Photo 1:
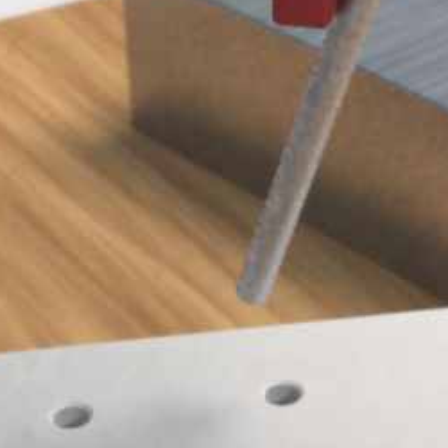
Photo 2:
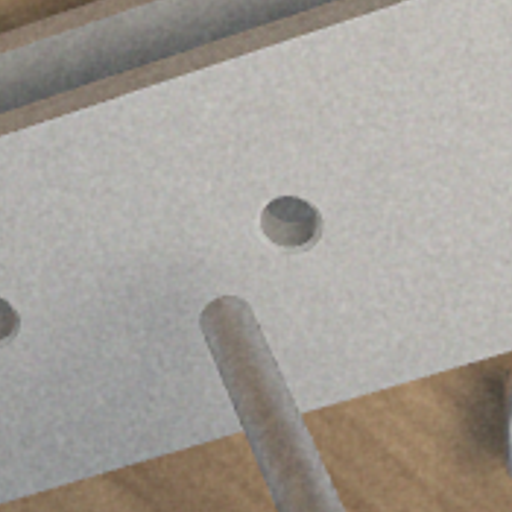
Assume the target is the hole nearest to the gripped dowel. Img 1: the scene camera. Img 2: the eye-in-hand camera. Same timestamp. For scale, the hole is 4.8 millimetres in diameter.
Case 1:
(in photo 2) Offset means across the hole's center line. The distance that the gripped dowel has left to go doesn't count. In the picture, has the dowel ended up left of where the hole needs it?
Yes
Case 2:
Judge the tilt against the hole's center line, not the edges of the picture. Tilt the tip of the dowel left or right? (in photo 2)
Right
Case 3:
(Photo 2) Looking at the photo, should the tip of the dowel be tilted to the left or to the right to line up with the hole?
To the right.
